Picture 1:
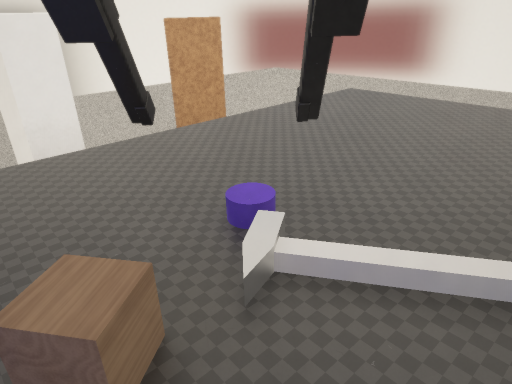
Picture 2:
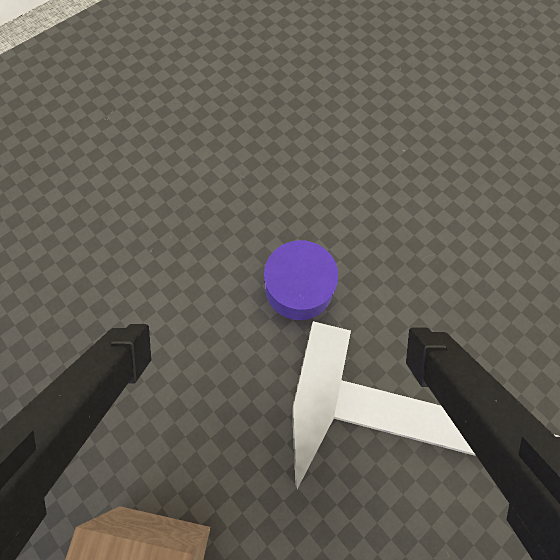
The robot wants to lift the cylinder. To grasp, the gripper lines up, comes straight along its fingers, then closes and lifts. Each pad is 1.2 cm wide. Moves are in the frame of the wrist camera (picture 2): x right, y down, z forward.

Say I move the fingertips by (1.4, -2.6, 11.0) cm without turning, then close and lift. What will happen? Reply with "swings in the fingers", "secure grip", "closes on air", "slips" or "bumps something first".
secure grip

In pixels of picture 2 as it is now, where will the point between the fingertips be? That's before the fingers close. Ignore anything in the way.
(301, 276)

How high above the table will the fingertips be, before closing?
1.8 cm

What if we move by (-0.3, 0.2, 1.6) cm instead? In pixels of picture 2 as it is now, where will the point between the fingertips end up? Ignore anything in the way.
(270, 343)

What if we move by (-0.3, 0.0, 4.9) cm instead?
(273, 328)

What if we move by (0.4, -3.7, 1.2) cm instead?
(290, 247)

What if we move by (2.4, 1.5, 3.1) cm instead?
(332, 368)
